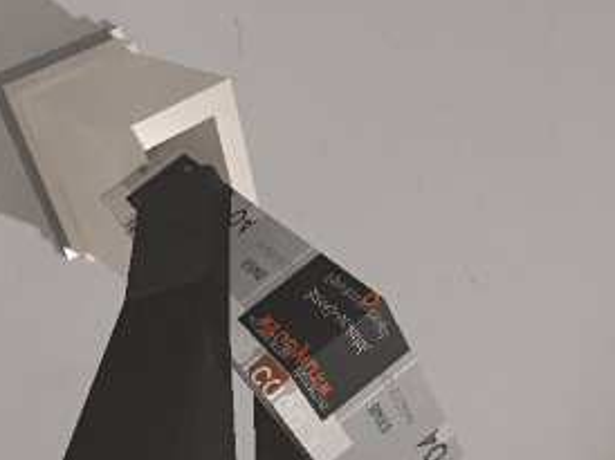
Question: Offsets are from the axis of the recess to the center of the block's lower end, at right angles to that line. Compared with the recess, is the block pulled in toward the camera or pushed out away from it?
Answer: Pulled in

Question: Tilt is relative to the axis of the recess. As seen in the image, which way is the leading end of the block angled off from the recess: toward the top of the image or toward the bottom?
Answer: top

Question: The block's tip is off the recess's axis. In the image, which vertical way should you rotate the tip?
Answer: Down

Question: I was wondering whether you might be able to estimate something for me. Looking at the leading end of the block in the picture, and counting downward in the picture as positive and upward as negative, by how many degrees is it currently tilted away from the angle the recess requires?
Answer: -7°

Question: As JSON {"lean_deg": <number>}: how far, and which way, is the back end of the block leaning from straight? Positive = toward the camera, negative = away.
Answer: {"lean_deg": 10}

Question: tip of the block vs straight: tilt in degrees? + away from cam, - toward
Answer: +10°

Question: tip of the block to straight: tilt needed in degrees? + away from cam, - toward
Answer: -10°

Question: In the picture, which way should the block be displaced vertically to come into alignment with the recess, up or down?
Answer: Up

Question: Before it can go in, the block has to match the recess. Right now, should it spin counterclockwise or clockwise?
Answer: clockwise
